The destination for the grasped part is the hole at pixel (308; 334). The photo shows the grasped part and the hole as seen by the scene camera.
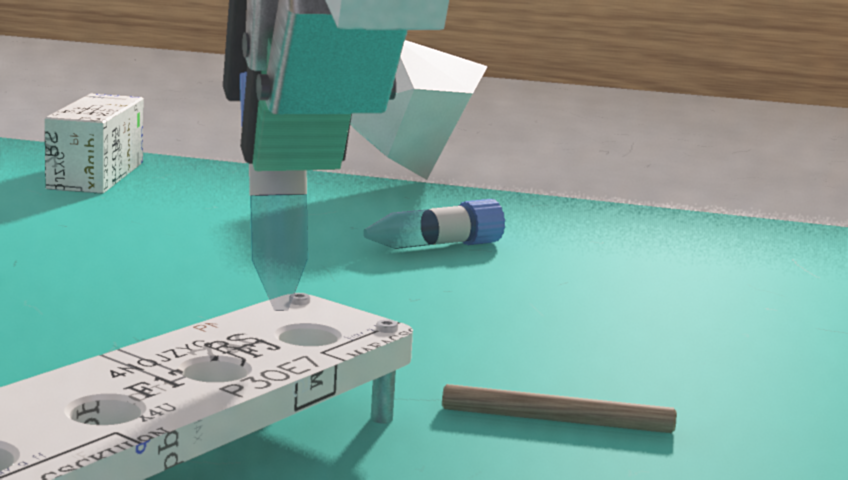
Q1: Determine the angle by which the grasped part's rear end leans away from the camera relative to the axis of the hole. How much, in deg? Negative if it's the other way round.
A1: 16
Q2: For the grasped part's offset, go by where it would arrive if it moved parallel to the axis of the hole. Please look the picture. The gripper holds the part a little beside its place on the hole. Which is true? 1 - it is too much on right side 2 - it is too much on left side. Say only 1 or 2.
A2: 2
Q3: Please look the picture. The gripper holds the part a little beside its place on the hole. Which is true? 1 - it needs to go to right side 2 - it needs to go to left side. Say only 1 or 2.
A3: 1
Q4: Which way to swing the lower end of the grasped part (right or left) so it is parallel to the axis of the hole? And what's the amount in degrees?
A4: Left, 3°
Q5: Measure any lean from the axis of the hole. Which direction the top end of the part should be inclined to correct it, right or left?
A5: It should be inclined to the right.
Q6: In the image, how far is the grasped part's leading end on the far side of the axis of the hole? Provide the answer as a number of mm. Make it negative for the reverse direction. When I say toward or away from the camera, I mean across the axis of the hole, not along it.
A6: -10.6
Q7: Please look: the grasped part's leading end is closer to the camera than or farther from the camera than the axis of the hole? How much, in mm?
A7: Closer, 10.6 mm
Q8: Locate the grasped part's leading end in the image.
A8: [281, 310]
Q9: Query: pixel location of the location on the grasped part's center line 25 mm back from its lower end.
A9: [278, 186]
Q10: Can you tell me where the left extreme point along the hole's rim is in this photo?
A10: [278, 333]
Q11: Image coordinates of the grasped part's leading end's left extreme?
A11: [274, 310]
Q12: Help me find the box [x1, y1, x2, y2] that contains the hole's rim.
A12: [278, 324, 337, 344]
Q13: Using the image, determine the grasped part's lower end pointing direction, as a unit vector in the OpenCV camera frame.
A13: [0.02, 1.00, 0.01]
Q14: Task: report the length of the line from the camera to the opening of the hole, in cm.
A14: 28.3 cm
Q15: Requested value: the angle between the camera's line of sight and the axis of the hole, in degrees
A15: 70°
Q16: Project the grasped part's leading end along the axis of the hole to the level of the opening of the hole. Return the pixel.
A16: [279, 351]
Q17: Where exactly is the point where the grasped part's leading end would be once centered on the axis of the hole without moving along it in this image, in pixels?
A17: [309, 294]
